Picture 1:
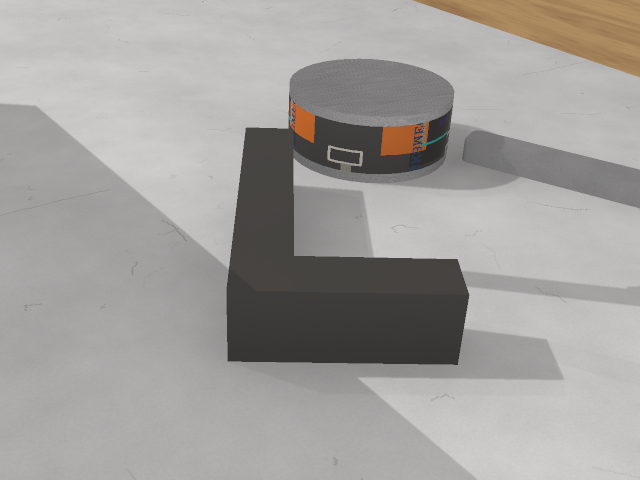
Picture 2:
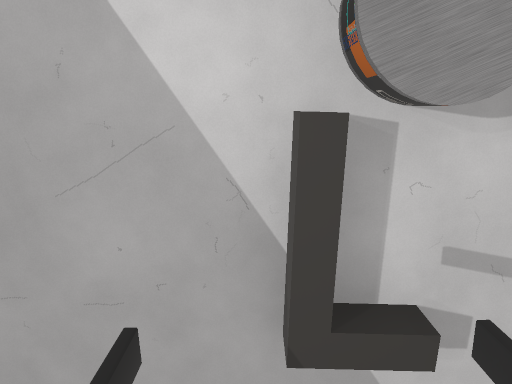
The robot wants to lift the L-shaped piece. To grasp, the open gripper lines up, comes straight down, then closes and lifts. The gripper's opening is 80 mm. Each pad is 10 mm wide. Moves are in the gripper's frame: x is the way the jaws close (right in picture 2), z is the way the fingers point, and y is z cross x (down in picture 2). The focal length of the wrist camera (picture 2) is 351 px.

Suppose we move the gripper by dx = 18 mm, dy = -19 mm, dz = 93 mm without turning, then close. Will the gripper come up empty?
No.

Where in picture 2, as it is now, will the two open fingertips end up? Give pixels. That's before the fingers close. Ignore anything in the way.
[235, 184] and [400, 179]

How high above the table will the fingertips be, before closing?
24 mm

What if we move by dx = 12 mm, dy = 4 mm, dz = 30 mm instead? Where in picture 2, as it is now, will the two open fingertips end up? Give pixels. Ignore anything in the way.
[209, 295] and [453, 289]
